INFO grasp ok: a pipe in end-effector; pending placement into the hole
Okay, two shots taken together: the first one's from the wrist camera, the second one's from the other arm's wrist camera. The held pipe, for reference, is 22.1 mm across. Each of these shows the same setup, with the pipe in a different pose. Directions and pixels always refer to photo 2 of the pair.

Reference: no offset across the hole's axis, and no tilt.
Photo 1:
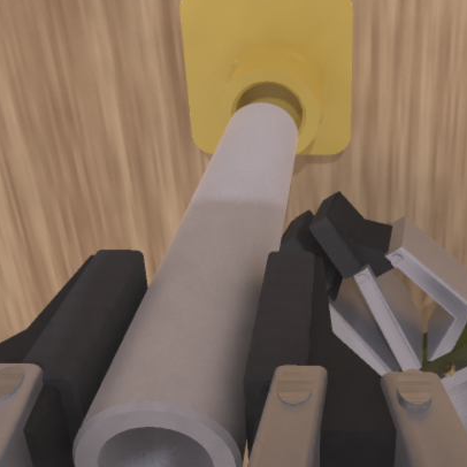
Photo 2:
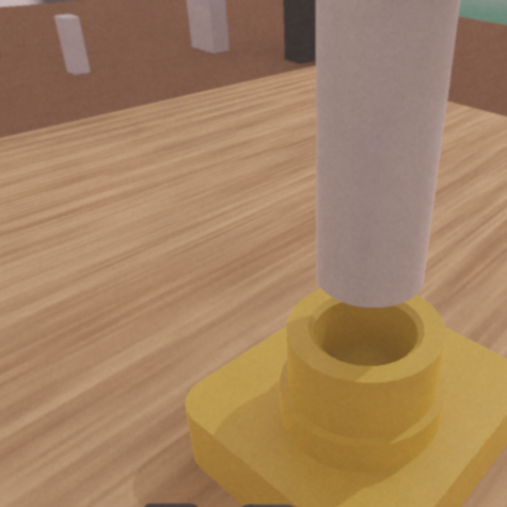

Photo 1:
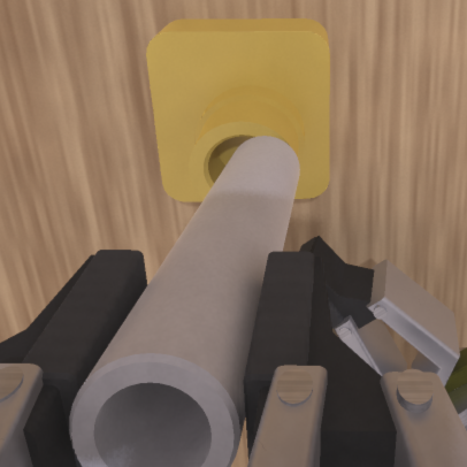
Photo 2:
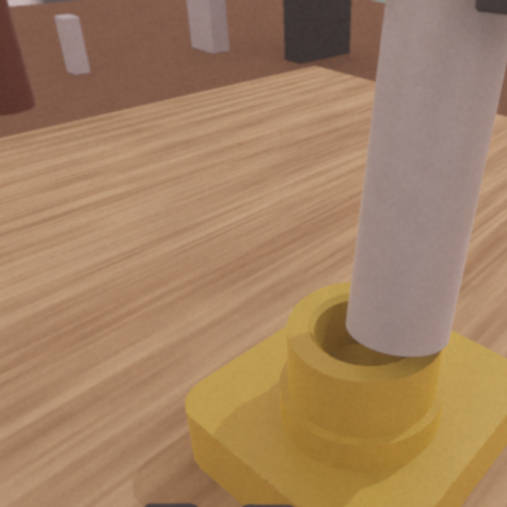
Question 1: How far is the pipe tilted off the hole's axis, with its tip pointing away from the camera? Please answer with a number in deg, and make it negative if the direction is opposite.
-11
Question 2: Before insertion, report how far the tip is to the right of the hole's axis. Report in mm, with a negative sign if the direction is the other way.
6.7
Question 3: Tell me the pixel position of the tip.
[397, 328]
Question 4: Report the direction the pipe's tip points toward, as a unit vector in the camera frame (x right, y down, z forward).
[-0.13, 0.92, 0.38]

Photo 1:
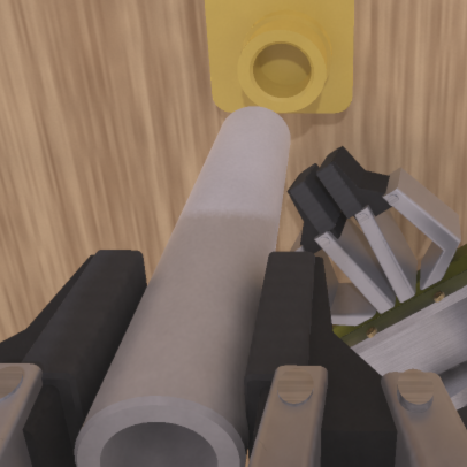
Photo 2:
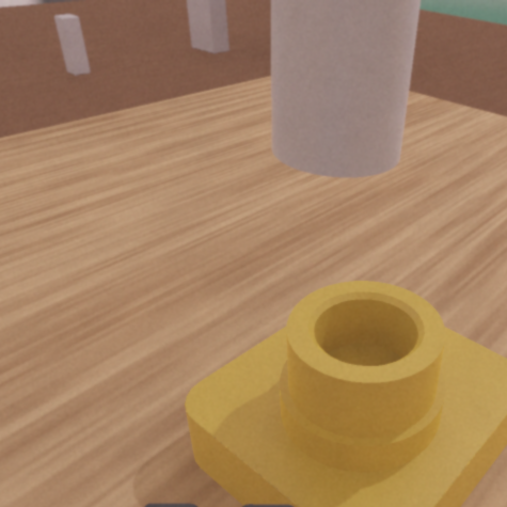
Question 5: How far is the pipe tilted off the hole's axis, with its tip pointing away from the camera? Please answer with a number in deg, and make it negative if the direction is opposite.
0
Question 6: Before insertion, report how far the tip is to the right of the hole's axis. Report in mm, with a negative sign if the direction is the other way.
-7.2
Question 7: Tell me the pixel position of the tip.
[336, 150]
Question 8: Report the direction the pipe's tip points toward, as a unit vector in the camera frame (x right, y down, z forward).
[-0.10, 0.83, 0.55]

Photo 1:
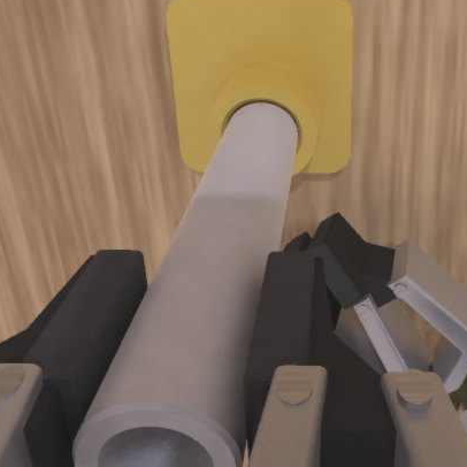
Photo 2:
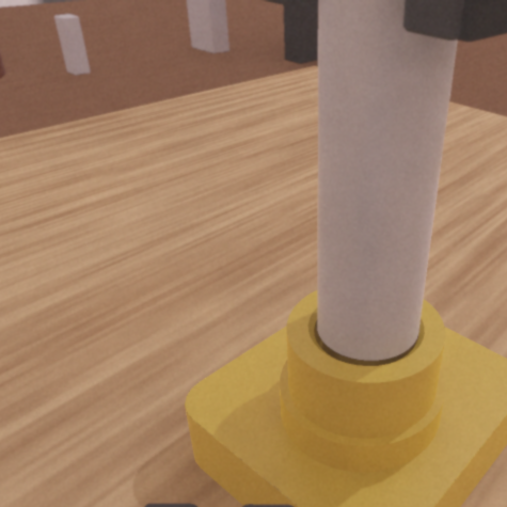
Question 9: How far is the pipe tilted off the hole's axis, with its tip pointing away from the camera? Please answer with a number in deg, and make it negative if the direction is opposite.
0
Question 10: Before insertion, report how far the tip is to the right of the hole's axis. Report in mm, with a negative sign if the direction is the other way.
0.3
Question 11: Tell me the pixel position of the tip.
[368, 325]
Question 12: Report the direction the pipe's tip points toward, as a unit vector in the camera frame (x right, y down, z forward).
[-0.07, 0.83, 0.55]

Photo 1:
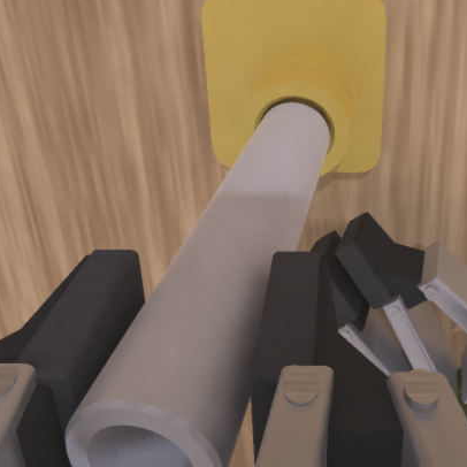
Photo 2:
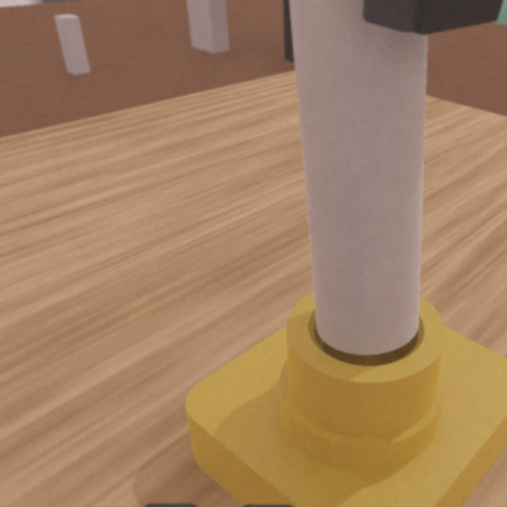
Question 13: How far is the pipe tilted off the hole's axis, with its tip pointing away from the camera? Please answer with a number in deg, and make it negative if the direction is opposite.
-3
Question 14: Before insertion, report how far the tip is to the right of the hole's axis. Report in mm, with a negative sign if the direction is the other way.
0.2
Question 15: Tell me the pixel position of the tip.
[367, 322]
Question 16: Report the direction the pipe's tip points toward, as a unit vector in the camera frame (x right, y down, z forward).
[0.01, 0.86, 0.50]
